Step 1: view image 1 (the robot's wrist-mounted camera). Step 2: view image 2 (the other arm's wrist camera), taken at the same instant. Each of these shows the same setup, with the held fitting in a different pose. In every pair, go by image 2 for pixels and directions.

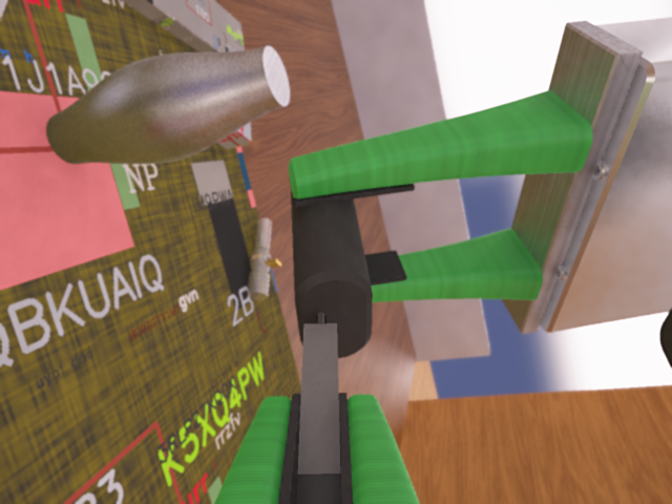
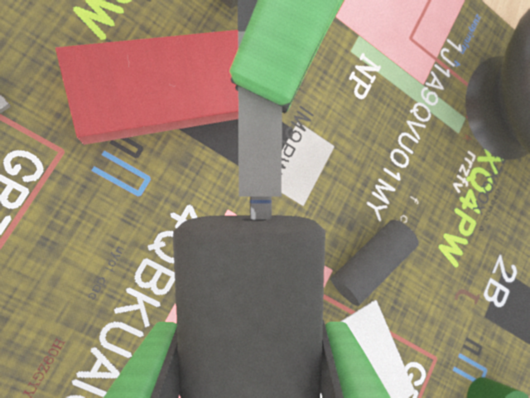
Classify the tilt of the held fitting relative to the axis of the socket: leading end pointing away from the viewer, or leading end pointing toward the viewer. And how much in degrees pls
Toward, 4°
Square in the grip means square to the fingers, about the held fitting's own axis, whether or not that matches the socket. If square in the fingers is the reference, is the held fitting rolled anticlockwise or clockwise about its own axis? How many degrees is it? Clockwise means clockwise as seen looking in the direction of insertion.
0°
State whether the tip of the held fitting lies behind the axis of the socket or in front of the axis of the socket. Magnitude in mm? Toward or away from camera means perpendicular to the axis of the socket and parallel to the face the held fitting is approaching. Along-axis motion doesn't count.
0 mm
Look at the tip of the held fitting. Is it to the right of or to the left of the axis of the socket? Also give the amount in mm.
Right, 1 mm
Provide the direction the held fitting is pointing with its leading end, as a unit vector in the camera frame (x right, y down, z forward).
[0.00, 0.99, 0.11]

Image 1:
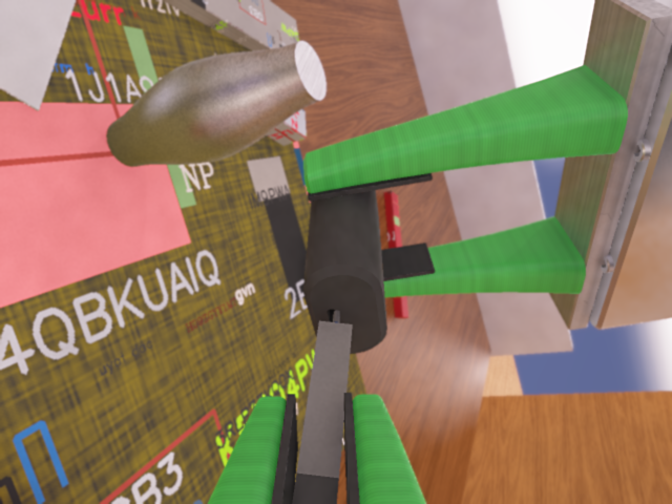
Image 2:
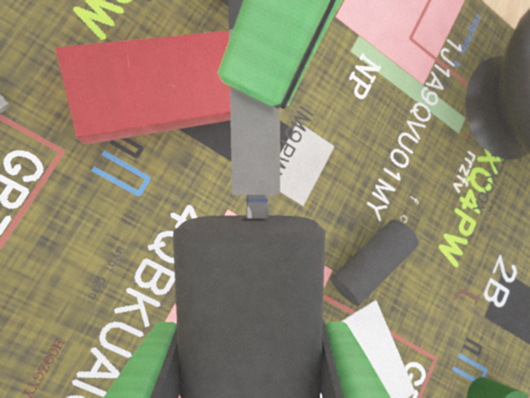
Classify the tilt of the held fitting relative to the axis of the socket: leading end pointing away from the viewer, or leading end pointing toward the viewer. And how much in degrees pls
Toward, 5°
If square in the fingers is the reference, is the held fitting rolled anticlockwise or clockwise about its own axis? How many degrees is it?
Clockwise, 4°
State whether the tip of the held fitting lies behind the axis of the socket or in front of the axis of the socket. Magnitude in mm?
In front, 1 mm
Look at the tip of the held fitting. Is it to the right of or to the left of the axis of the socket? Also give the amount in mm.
Right, 1 mm
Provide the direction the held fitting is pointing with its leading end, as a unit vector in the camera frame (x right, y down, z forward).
[0.01, 0.99, 0.11]

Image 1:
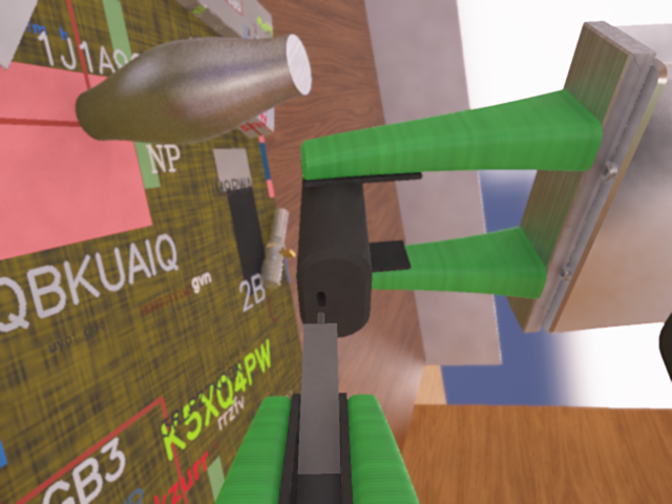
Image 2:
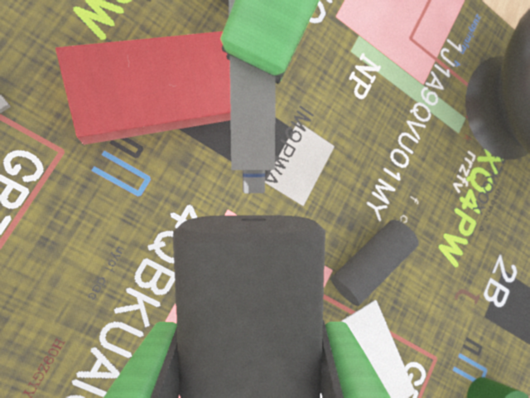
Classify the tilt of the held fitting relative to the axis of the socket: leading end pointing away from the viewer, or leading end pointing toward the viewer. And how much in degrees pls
0°
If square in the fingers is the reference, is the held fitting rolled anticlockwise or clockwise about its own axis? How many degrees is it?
0°
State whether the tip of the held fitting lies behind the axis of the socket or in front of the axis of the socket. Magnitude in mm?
0 mm
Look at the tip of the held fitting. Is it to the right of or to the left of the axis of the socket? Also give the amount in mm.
0 mm
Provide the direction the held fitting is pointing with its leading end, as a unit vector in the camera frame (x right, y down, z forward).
[0.00, 0.98, 0.18]

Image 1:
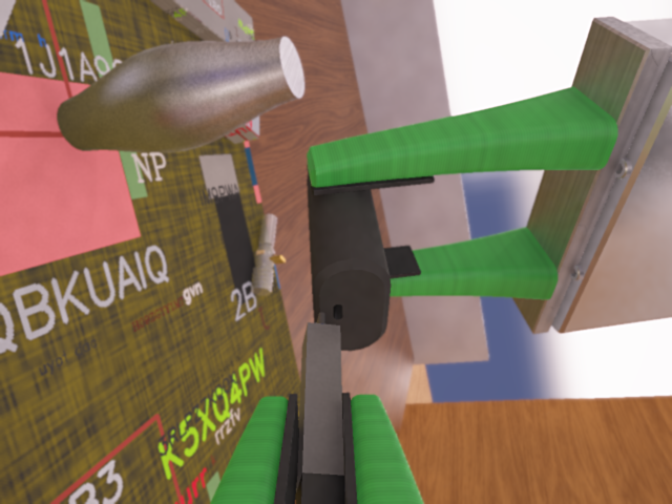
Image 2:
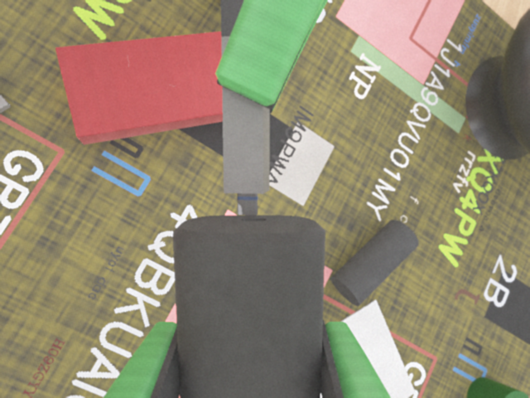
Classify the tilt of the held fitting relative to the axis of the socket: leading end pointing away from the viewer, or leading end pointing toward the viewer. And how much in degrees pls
Toward, 3°
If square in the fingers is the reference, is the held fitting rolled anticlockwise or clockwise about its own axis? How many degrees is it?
Clockwise, 11°
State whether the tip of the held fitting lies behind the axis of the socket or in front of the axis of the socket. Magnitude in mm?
Behind, 4 mm
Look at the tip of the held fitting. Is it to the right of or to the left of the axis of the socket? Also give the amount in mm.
Left, 1 mm
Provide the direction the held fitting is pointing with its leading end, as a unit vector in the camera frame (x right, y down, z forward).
[0.00, 0.99, 0.13]

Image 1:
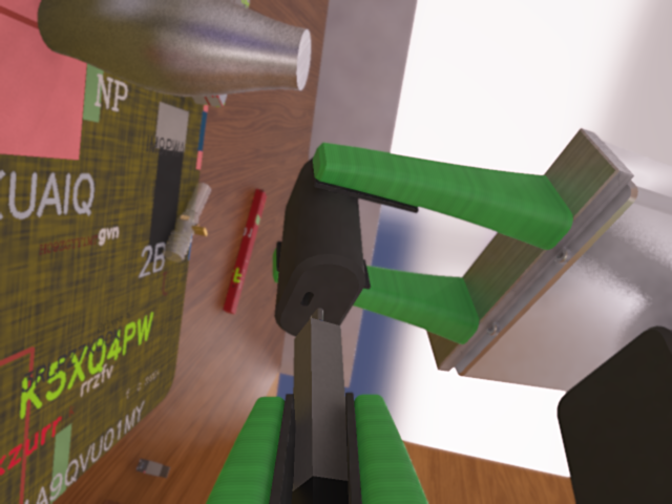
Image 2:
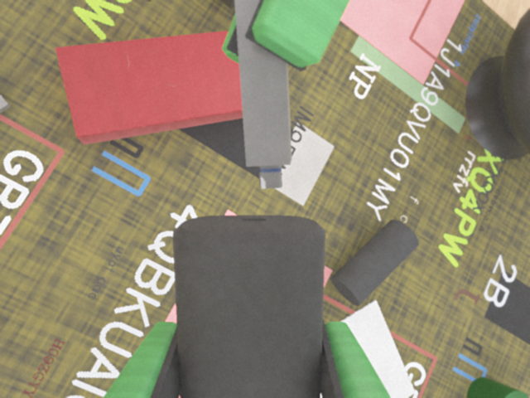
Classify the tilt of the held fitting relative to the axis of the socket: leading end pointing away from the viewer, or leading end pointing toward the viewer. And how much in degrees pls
Away, 3°
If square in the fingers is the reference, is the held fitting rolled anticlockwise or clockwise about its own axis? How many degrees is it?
Clockwise, 28°
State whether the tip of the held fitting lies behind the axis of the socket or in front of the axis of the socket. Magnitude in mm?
In front, 1 mm
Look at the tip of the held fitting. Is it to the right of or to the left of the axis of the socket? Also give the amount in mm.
Right, 3 mm
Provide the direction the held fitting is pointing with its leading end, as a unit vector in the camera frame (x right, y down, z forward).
[0.06, 0.97, 0.24]

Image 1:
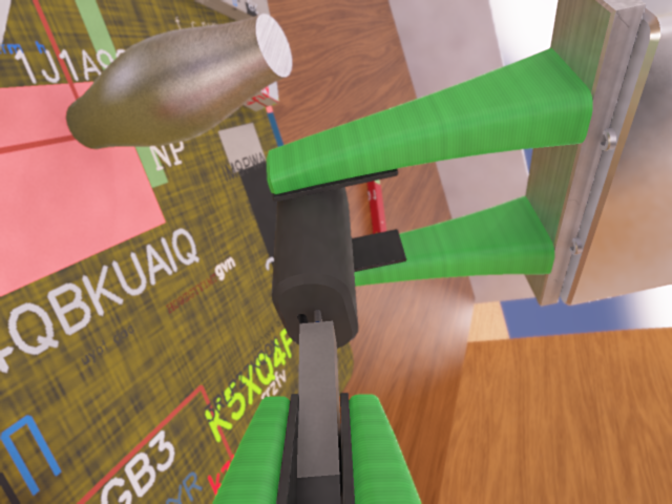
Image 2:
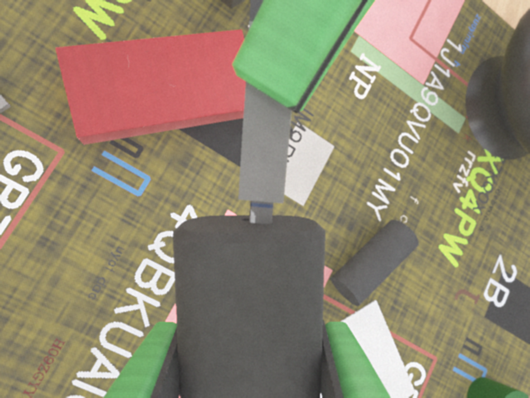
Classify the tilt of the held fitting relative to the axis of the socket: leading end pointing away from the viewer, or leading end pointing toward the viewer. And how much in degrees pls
Away, 1°
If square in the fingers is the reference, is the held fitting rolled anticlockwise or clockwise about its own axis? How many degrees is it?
Anticlockwise, 5°
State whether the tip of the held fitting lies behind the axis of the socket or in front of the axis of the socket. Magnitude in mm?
In front, 4 mm
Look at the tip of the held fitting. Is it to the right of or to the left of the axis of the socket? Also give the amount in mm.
Right, 1 mm
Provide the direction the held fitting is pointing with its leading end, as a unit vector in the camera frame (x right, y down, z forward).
[-0.07, 0.98, 0.20]
